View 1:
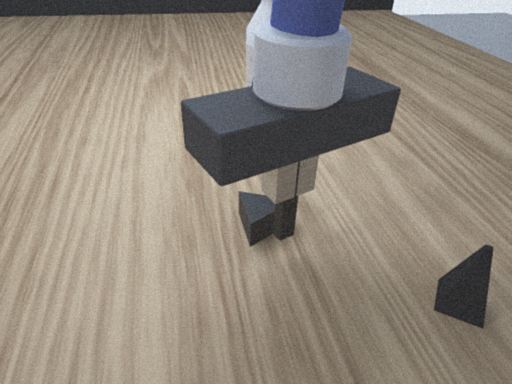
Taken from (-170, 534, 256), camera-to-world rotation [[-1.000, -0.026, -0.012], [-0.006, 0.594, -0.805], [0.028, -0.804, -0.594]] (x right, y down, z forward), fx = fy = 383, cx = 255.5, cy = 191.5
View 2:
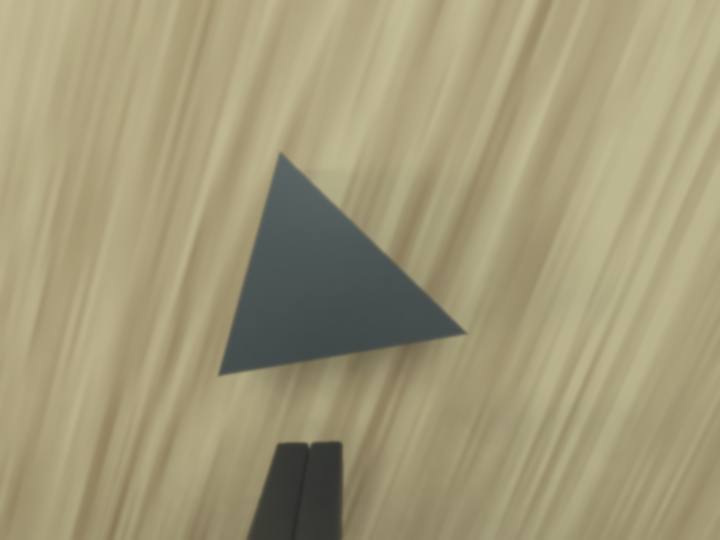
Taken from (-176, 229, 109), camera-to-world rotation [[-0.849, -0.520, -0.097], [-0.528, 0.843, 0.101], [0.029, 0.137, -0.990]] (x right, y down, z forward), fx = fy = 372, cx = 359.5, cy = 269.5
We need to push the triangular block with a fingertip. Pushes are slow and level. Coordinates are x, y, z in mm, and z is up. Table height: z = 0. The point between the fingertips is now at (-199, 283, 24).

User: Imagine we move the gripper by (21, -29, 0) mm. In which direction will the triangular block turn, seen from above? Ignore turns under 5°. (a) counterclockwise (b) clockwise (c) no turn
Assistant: b

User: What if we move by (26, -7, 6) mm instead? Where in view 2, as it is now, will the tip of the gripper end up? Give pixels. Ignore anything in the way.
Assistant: (223, 392)
